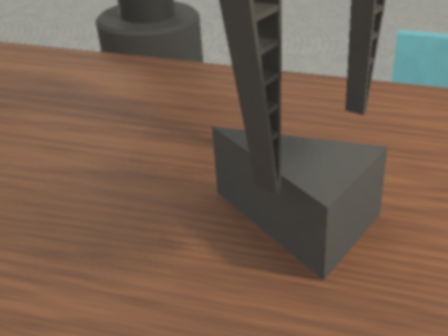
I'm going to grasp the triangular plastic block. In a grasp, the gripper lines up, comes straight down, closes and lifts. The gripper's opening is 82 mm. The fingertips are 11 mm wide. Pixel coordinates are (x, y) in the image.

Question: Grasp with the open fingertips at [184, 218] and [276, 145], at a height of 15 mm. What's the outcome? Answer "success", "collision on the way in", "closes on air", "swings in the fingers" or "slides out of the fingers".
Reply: success
